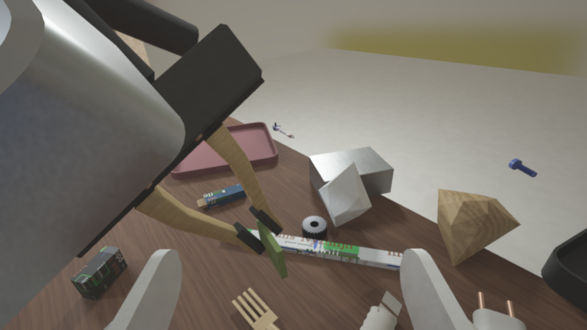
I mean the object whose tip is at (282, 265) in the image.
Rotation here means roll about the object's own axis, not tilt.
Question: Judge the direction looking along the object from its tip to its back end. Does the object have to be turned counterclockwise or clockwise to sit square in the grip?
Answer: Counterclockwise

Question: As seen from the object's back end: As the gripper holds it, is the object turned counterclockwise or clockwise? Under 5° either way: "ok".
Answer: Counterclockwise

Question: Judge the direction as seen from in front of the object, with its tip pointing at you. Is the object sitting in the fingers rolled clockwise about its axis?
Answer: Yes
